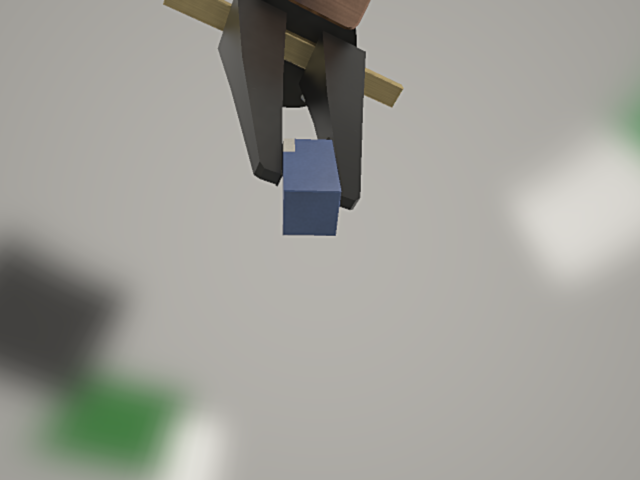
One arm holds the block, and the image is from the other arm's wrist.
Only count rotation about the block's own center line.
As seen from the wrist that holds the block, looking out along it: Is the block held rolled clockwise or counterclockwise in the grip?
Clockwise
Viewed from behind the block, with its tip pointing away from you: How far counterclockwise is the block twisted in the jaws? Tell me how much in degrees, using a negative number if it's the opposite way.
-22
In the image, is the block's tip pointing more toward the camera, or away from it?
Toward
